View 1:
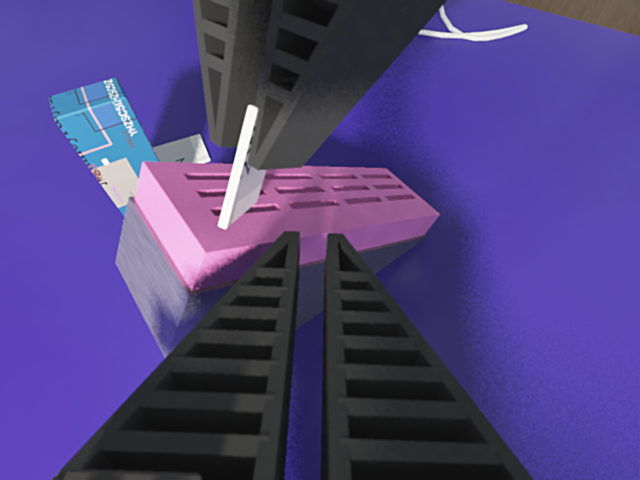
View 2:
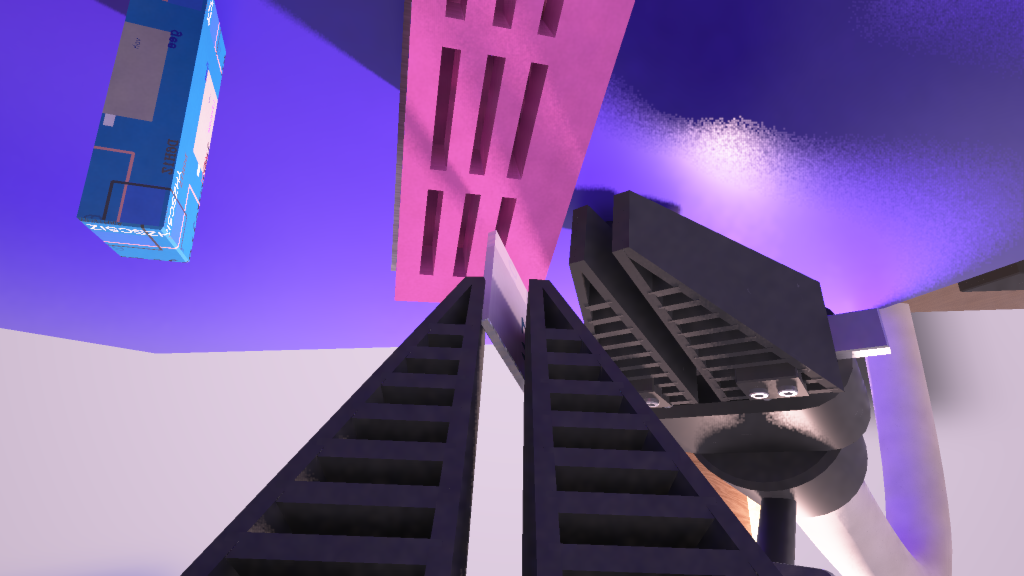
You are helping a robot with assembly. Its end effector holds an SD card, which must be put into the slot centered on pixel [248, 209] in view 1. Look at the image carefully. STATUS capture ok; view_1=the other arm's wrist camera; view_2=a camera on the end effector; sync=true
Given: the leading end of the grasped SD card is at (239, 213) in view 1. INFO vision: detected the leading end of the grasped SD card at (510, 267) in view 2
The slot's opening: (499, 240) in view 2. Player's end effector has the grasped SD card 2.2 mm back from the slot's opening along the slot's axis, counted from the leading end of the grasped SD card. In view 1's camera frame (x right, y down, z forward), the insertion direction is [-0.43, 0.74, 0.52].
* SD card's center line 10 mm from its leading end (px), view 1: (248, 182)
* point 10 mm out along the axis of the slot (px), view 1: (259, 183)
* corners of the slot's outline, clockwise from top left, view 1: (208, 208), (276, 203), (281, 210), (214, 216)
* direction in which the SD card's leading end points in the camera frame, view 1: [-0.33, 0.84, 0.43]
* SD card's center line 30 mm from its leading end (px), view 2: (507, 352)
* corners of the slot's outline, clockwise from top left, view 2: (502, 197), (516, 198), (497, 279), (484, 278)
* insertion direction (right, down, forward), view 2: [-0.15, -0.67, 0.73]
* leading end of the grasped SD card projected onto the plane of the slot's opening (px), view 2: (509, 261)
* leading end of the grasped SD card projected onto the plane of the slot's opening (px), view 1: (237, 219)

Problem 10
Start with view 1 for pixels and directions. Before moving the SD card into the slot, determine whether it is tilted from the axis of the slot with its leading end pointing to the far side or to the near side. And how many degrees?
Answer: near side, 7.7°

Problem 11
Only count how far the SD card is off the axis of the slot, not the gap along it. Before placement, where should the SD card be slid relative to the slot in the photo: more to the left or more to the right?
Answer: It should be slid more to the right.

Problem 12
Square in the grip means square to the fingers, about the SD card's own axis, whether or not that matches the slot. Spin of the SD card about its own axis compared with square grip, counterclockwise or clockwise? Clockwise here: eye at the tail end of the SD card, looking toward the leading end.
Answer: counterclockwise

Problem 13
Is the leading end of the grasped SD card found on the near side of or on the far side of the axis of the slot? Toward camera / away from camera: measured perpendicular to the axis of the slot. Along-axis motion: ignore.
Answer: near side

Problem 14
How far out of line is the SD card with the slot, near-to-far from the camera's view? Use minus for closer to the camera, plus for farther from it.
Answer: -7 mm

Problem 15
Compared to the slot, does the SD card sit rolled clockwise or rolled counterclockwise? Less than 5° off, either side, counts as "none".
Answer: counterclockwise

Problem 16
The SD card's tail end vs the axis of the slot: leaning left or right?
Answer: left

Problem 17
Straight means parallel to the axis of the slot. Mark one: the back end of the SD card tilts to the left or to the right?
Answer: left

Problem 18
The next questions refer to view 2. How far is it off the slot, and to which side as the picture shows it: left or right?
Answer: 1 mm to the right

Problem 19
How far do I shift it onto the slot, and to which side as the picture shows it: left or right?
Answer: 1 mm to the left
